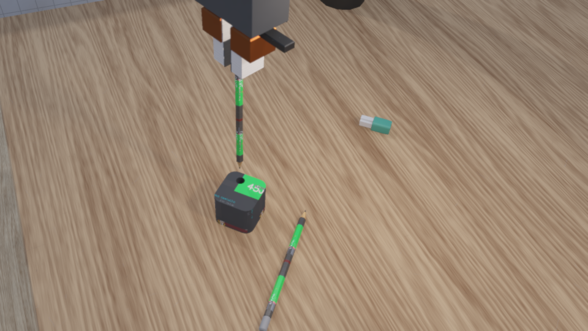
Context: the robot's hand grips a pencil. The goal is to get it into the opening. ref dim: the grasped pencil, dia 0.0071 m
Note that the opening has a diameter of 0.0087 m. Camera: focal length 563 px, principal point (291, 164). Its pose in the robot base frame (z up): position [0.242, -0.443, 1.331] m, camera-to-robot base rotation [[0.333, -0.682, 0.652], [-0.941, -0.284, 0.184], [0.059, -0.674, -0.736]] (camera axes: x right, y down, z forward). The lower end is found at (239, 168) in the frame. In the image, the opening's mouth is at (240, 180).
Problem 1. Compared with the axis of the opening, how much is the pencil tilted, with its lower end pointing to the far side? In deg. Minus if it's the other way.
-0.1
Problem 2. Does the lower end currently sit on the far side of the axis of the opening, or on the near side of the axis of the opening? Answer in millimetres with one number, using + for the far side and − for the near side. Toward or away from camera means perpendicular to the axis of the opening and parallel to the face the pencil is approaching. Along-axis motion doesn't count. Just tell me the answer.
-0.2
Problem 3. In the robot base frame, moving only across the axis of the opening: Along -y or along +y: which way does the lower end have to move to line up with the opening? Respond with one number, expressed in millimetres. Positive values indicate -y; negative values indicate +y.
0.5
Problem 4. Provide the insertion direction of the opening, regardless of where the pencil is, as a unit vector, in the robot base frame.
[0.00, 0.00, -1.00]
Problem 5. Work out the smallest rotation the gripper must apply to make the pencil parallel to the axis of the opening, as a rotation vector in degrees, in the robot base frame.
[0, 0, 0]
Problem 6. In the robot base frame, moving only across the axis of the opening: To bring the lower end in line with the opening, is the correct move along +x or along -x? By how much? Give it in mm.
0.5 mm +x
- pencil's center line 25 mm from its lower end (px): (239, 150)
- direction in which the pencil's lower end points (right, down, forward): [-0.06, 0.68, 0.74]
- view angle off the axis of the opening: 40.8°
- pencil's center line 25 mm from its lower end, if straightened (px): (239, 150)
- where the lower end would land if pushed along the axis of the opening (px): (239, 180)
